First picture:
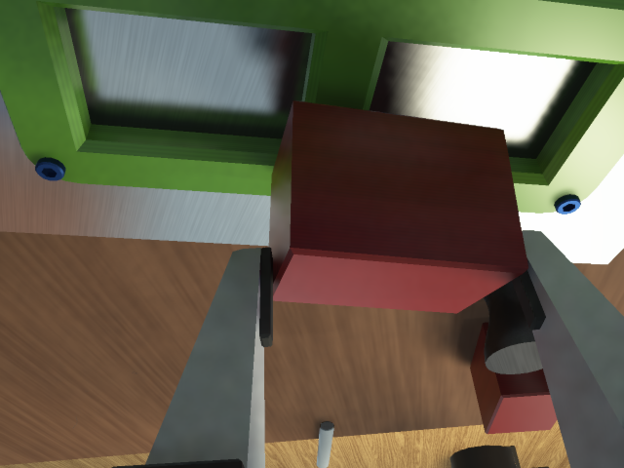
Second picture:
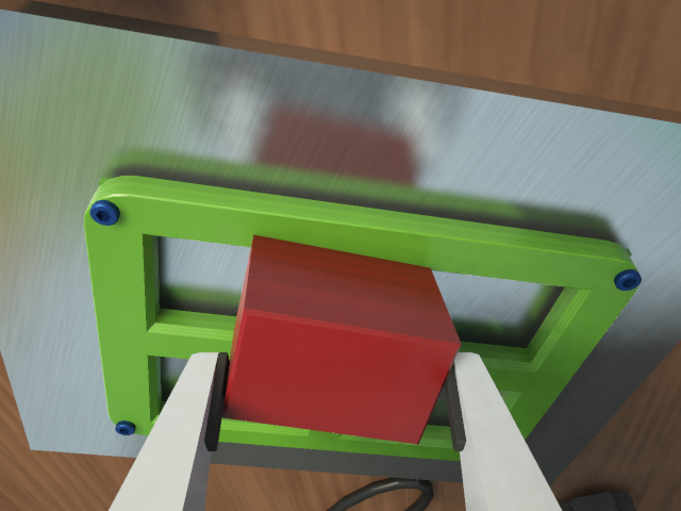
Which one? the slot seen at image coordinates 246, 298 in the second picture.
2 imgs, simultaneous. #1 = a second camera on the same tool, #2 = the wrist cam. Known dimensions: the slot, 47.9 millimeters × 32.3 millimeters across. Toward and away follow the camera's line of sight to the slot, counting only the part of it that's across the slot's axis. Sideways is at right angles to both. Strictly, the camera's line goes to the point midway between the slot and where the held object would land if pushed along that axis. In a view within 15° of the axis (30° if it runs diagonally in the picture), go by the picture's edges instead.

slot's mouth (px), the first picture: (477, 121)
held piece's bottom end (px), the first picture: (379, 150)
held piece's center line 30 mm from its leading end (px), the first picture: (386, 278)
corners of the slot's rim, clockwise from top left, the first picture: (389, 46), (619, 70), (544, 179), (356, 165)
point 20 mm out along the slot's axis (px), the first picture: (500, 188)
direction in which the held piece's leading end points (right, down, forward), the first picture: [0.01, -0.90, 0.43]
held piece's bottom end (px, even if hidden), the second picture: (330, 298)
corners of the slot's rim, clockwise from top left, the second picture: (151, 241), (348, 265), (326, 346), (153, 328)
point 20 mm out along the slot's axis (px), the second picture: (238, 360)
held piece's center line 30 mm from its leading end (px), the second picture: (338, 377)
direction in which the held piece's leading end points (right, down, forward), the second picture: [-0.06, -0.47, 0.88]
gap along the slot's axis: 3.6 mm
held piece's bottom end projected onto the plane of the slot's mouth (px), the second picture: (330, 288)
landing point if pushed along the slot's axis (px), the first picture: (377, 139)
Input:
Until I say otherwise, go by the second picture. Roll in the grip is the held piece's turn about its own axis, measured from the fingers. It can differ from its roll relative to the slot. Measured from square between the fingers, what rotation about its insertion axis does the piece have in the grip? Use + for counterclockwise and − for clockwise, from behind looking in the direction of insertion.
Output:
-14°
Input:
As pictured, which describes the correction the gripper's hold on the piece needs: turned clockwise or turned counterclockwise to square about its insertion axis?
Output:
It needs to be turned counterclockwise.
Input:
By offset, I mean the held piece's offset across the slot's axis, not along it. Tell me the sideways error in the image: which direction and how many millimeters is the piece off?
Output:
Right, 21.4 mm
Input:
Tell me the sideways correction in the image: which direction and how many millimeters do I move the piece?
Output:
Left, 21.4 mm
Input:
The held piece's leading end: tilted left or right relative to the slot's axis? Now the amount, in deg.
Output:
left, 1°
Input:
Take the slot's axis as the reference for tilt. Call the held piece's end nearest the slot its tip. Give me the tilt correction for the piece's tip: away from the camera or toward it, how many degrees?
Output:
Toward the camera, 14°
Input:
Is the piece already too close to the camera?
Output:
Yes
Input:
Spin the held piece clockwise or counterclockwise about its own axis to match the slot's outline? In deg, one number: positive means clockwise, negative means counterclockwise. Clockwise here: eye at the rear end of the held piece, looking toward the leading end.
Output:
-4
